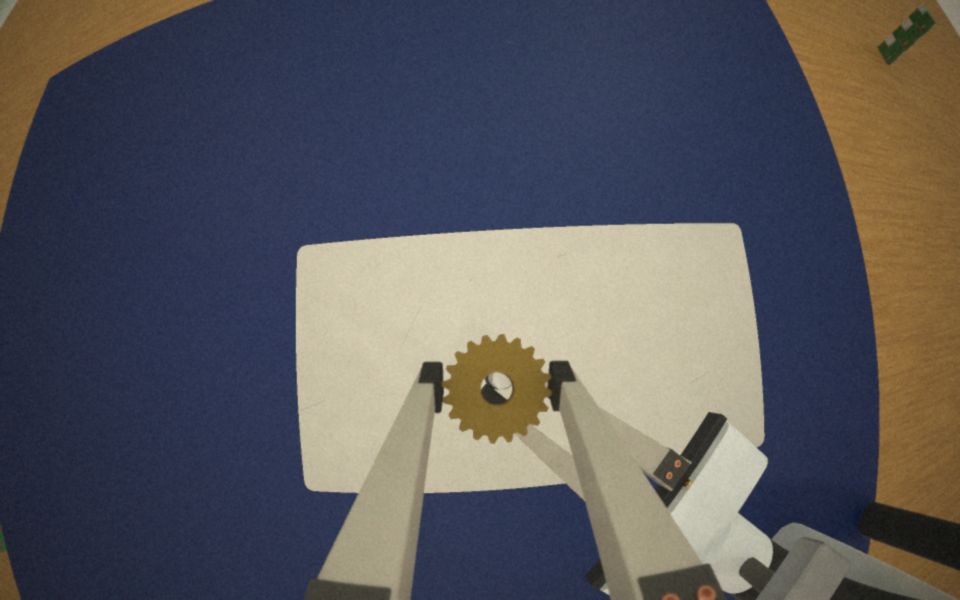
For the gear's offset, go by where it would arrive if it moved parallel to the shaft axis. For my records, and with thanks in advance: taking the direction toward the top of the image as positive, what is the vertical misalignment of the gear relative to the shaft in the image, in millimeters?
-4.2 mm
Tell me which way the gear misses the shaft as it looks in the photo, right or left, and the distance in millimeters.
Left, 3.4 millimeters
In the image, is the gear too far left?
Yes
